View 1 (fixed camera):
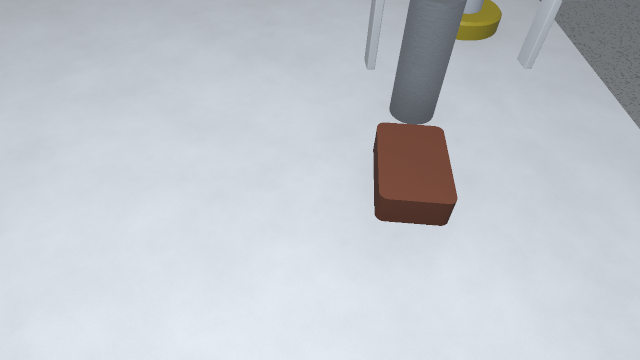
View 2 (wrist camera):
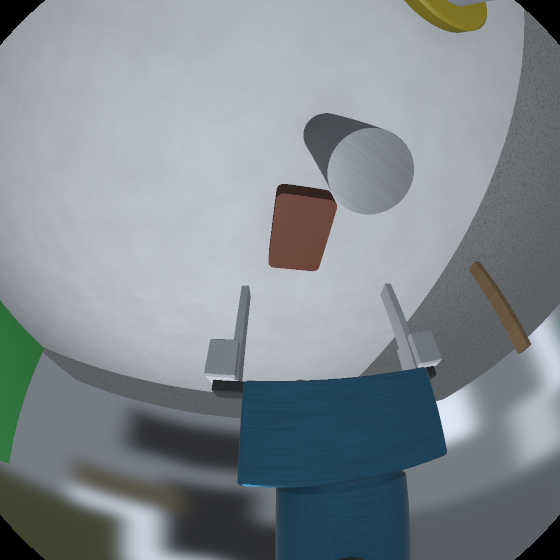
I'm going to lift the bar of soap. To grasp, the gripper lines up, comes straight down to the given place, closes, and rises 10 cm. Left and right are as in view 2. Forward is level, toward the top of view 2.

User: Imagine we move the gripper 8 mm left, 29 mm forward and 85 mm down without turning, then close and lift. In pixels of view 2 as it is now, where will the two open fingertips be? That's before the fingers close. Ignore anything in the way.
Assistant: [248, 196] and [350, 196]

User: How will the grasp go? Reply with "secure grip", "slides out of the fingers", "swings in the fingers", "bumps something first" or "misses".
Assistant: secure grip
